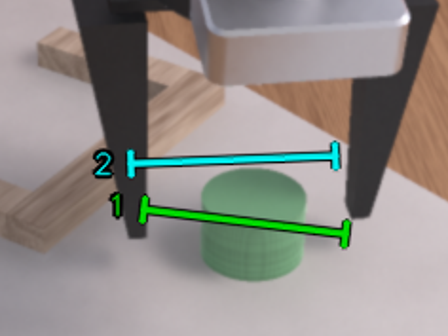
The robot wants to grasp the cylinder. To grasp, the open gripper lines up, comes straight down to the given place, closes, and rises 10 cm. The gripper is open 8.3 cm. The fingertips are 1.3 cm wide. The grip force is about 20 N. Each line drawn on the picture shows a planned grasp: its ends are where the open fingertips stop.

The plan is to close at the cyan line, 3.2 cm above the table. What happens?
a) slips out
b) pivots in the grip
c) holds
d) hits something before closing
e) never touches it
e
